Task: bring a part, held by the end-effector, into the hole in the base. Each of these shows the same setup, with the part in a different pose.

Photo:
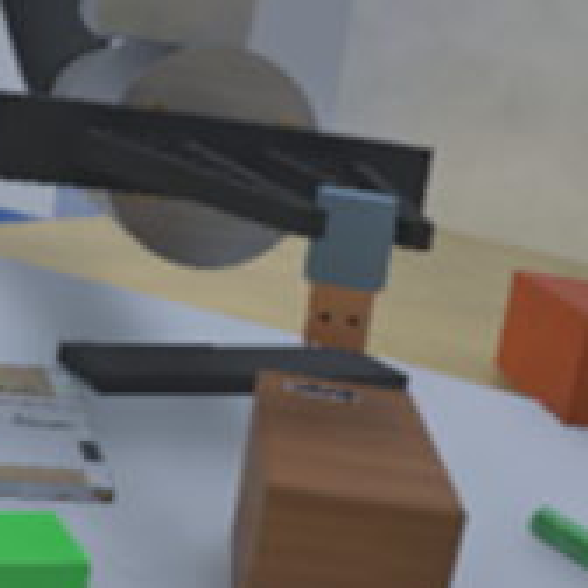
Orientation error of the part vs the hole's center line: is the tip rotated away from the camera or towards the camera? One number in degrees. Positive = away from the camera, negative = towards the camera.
0.5

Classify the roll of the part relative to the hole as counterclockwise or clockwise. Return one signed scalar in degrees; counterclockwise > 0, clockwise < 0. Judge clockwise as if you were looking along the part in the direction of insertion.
1.0

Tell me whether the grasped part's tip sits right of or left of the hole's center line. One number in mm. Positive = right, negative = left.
0

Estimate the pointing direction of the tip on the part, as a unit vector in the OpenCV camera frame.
[-0.13, 0.95, 0.29]

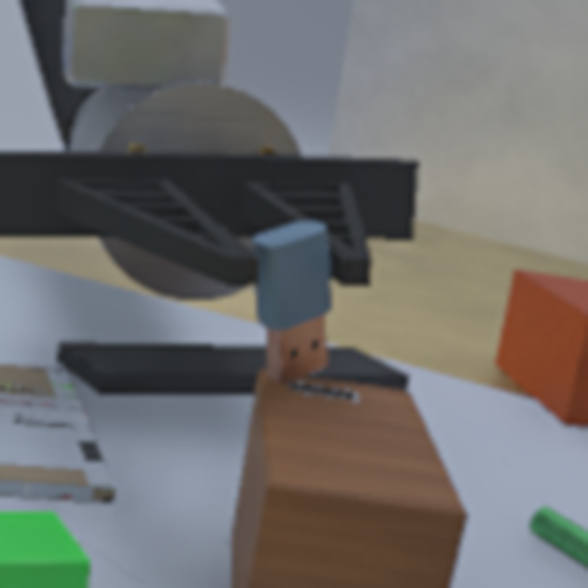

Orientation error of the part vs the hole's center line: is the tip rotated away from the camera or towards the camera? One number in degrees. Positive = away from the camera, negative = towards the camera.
12.1

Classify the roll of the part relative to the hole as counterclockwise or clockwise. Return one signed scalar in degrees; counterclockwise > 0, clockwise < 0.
38.8

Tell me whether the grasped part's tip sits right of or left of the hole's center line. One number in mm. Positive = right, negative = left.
-5

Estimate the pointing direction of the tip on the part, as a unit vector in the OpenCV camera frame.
[0.10, 0.89, 0.45]

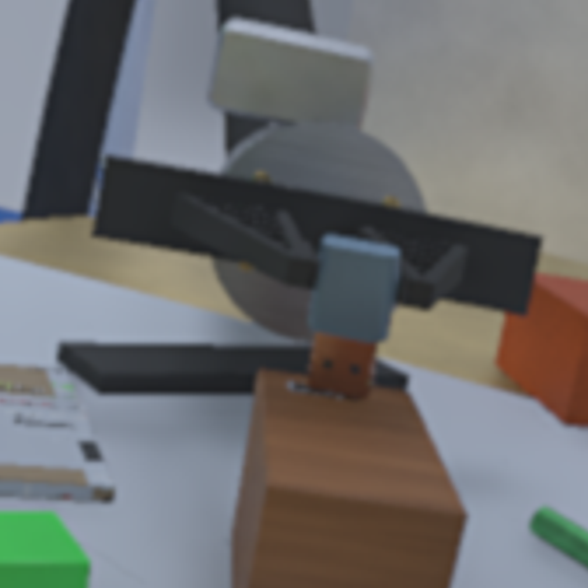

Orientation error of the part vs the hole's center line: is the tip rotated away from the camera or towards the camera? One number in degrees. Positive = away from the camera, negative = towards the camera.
5.8

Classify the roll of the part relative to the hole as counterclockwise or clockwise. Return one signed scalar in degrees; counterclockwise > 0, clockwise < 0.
-12.7

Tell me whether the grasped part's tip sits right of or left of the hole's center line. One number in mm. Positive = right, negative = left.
3

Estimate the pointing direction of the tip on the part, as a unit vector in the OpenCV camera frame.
[-0.10, 0.92, 0.38]

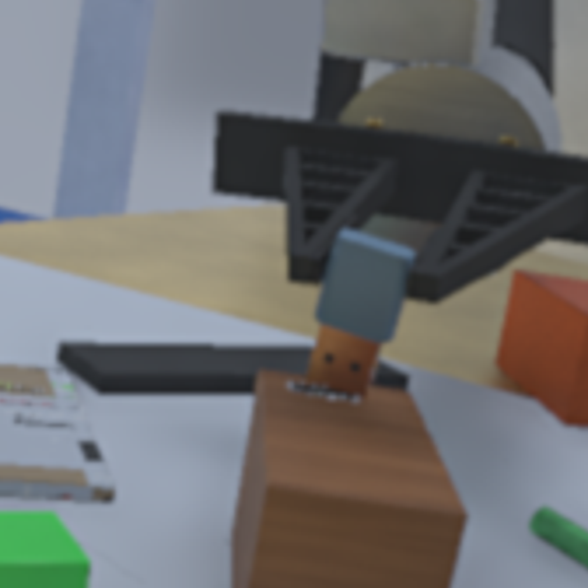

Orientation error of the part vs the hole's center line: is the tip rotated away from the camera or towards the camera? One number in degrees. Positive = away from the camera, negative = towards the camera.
5.7

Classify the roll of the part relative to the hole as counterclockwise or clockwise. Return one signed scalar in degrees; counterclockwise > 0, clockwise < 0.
-15.9

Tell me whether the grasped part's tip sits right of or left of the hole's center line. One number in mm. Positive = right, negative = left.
2

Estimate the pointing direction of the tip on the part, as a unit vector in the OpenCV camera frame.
[-0.21, 0.90, 0.39]

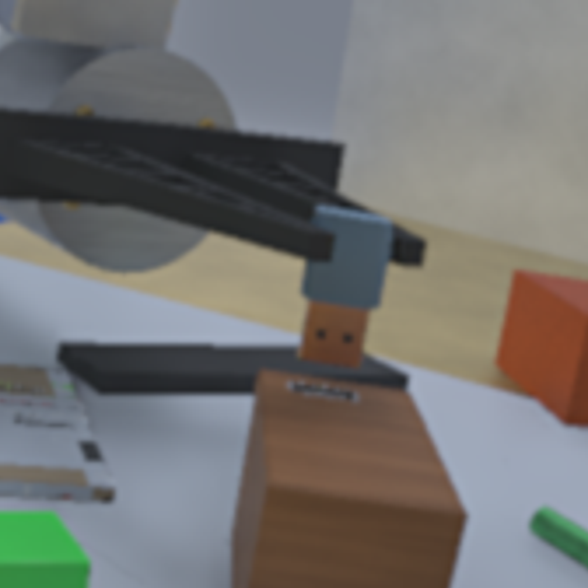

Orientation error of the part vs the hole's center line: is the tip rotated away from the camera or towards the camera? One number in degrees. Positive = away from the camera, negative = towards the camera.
0.0

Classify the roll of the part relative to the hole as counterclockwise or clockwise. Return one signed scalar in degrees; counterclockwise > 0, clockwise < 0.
0.0

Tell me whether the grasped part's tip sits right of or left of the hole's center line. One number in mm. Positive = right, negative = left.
0

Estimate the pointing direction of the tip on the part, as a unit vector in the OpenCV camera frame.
[-0.14, 0.95, 0.29]
